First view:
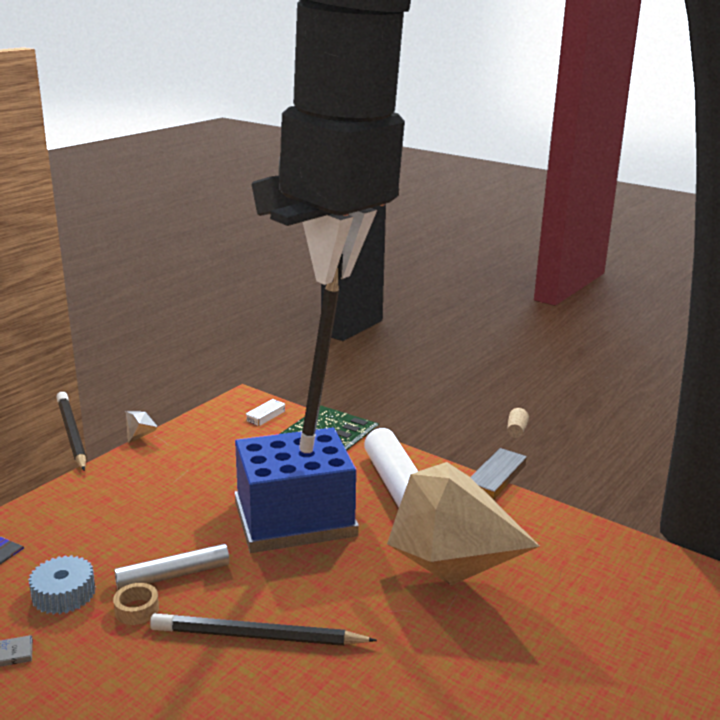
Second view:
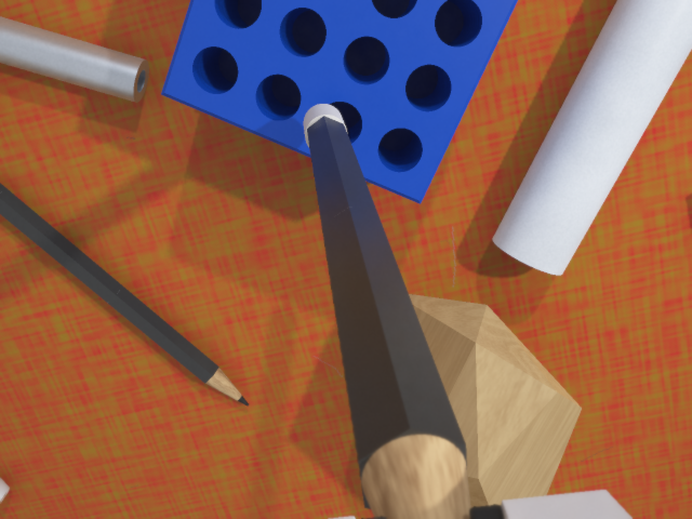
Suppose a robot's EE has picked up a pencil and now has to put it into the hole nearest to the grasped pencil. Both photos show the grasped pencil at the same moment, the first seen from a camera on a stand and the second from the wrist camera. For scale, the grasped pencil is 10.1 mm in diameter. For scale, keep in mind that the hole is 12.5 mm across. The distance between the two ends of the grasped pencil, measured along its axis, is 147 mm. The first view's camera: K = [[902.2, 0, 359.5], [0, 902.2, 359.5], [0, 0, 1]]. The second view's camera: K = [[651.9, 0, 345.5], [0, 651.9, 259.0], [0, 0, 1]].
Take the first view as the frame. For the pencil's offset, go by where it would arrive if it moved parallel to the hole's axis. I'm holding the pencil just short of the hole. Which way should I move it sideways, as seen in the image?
Right.
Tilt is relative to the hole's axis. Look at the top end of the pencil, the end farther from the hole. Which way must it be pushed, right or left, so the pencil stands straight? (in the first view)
Left
